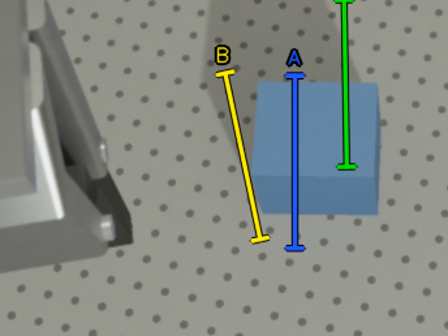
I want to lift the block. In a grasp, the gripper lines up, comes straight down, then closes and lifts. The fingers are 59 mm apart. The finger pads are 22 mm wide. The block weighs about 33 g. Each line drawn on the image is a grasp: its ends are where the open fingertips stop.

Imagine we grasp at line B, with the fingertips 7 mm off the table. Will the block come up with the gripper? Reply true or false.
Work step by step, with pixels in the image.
Open fingertips: (225, 73) and (260, 239)
Way in: clear.
The fingers overlap it by 25 mm from their tips.
They meet a corner or a slope.
That's too steep for friction to hold.
Answer: false
